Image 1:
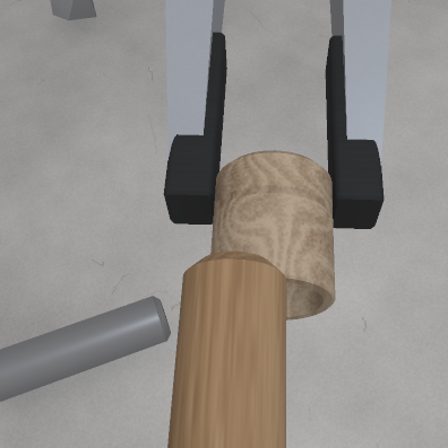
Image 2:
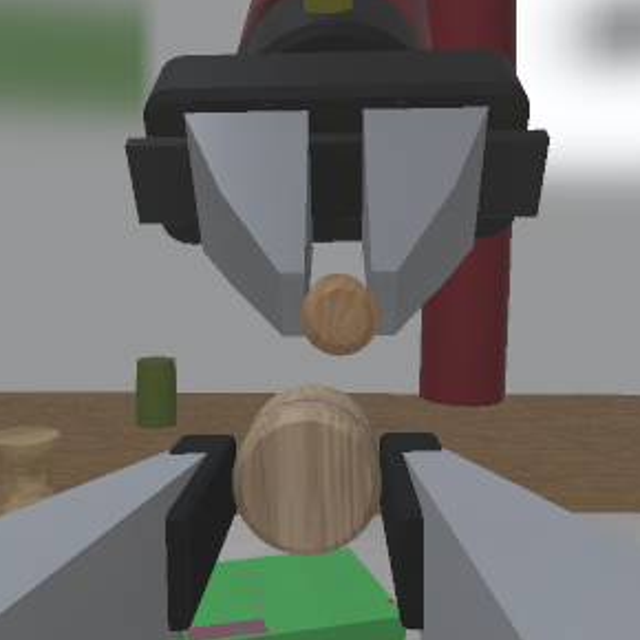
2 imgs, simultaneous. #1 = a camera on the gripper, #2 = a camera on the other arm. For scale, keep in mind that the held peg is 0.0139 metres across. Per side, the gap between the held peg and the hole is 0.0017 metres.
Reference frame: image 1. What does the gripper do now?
Move the held peg 6 mm right and 22 mm away from the camera. Then push it straight in.
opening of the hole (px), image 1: (271, 300)
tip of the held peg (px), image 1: (235, 266)
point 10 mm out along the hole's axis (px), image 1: (269, 360)
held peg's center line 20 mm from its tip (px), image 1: (228, 420)
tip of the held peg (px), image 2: (340, 317)
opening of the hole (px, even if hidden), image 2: (311, 445)
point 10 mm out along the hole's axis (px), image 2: (313, 432)
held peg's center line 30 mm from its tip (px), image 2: (338, 306)
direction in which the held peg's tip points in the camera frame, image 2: [-0.02, 0.06, -1.00]
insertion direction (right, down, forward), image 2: [-0.02, 0.06, -1.00]
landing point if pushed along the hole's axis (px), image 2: (340, 318)
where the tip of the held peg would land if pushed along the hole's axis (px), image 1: (236, 244)
